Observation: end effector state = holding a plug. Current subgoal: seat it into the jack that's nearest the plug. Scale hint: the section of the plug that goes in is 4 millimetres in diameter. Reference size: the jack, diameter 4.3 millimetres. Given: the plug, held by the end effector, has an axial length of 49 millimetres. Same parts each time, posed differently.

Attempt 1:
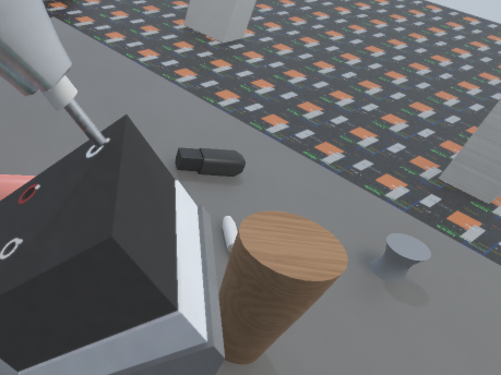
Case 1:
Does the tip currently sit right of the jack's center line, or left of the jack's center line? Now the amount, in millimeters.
right, 3 mm

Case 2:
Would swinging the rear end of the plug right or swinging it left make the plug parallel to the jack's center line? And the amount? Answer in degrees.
0°
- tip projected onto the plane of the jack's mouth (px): (105, 148)

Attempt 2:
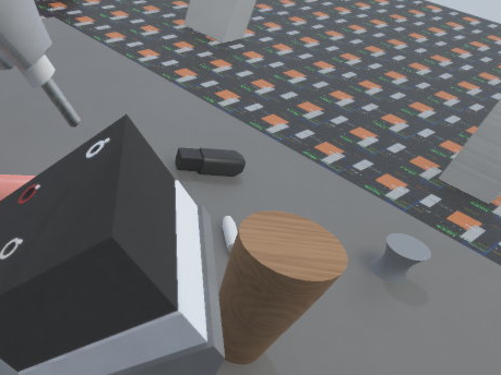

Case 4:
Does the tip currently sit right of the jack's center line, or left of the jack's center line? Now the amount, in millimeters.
0 mm

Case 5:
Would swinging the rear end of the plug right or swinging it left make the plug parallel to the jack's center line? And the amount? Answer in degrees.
left, 3°
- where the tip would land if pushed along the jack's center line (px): (96, 149)

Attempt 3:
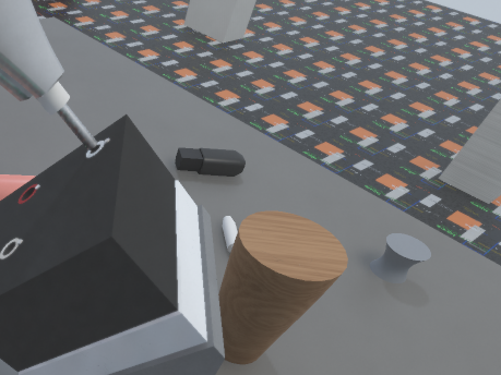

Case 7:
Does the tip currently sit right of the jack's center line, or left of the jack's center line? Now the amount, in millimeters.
0 mm

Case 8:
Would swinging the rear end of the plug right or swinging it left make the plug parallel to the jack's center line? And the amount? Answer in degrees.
0°
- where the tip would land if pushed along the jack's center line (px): (95, 149)

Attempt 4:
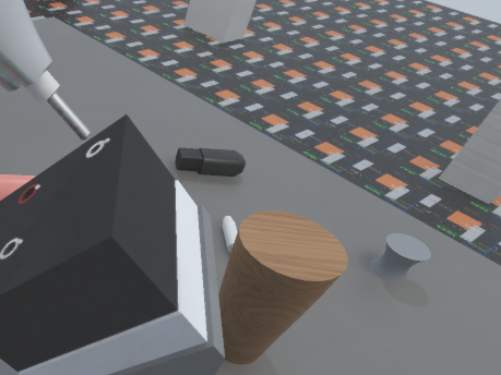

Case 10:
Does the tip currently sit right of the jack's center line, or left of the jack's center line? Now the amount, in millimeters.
0 mm

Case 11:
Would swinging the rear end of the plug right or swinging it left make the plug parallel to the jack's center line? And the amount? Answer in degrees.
right, 2°
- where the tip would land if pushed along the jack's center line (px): (95, 147)

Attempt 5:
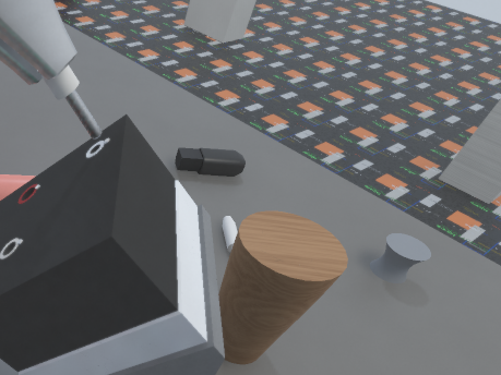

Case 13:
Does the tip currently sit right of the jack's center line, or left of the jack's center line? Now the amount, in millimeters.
right, 3 mm

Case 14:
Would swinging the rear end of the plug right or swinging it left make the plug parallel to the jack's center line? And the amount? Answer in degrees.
left, 5°
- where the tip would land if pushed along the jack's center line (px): (102, 142)

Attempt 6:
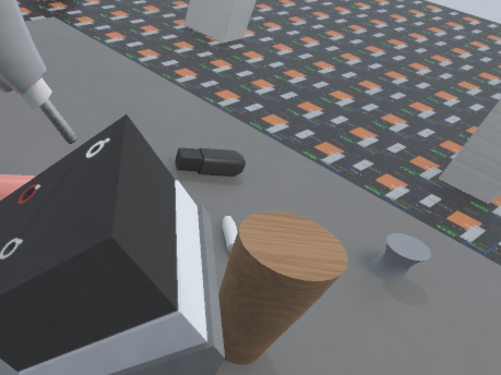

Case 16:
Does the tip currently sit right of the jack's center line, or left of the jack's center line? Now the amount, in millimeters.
left, 4 mm

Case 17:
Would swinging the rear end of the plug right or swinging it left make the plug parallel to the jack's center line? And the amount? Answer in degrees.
left, 2°
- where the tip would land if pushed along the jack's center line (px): (82, 151)

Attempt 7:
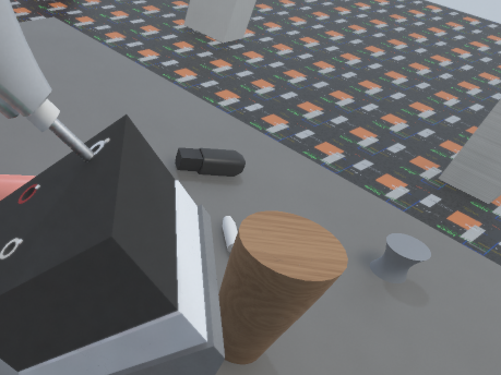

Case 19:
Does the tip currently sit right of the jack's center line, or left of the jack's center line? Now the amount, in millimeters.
left, 3 mm

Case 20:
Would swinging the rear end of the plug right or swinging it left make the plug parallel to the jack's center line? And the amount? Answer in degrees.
right, 7°
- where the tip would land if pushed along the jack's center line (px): (91, 159)

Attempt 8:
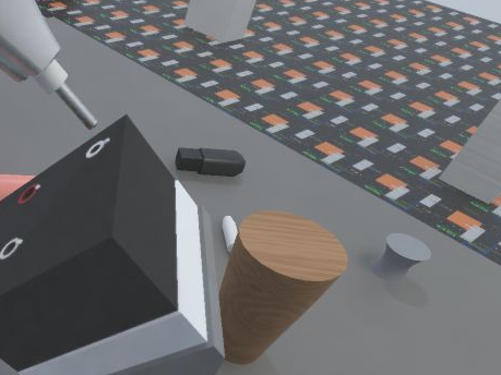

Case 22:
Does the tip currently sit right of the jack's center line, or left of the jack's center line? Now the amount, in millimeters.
right, 4 mm

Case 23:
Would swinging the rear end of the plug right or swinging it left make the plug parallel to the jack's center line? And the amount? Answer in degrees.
right, 2°
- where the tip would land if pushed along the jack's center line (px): (103, 138)
